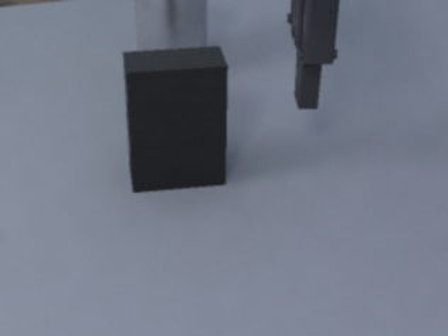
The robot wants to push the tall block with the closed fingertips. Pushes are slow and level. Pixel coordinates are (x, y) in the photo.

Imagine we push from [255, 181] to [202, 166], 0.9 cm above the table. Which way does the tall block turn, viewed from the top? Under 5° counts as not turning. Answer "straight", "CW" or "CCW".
CCW
